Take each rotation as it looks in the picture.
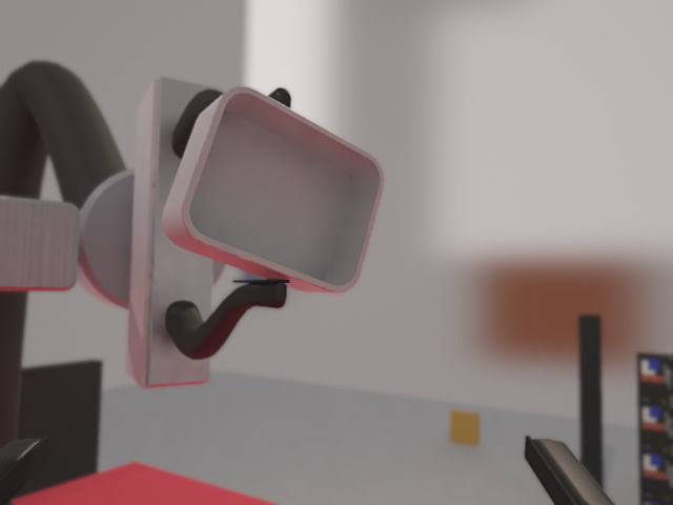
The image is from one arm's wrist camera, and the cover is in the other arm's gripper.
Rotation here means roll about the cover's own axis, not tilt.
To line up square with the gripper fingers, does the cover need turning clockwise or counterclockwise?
Counterclockwise
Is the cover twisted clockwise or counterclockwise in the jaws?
Clockwise
